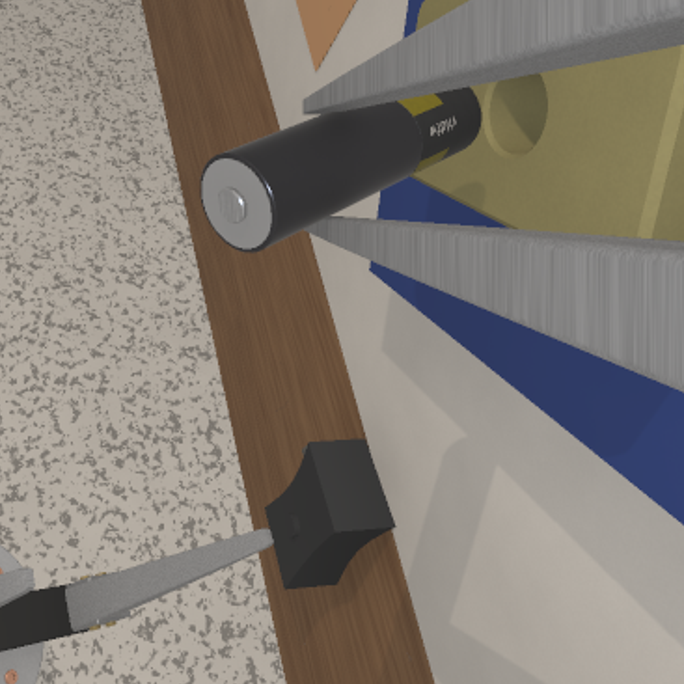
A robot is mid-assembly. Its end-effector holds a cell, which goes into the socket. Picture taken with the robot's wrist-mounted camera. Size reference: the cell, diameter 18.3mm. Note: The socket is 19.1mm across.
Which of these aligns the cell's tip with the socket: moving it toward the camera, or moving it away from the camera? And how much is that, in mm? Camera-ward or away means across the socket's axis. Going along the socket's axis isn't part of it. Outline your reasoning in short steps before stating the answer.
Leading end at (442, 113), socket at (513, 109)
Gap along the axis ≈ 13.4 mm
Pushed straight in, it lands at (497, 114)
Its miss has a component of 15.5 px away from the camera
Scale that way ≈ 2.97 px/mm
Offset = 15.5 / 2.97 = 5.2 mm
So: toward, 5.2 mm

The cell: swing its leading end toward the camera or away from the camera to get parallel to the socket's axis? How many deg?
toward, 27°

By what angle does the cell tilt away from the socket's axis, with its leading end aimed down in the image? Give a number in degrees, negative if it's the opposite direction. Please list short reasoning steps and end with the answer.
Leading end at (442, 113)
50 mm back along its center line: (291, 179)
If it were straight, that would be at (222, 109)
The difference has a component of 64.1 px down in the image
At about 5.11 px/mm, that's 64.1 / 5.11 = 12.5 mm
Its rear end leans asin(12.5 / 50) = 14° that way, so its leading end points up in the image
So: -14

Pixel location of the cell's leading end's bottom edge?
(445, 153)

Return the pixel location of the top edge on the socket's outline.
(516, 65)

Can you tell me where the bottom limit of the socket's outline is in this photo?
(510, 154)

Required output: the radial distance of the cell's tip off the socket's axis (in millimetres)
5.3 mm
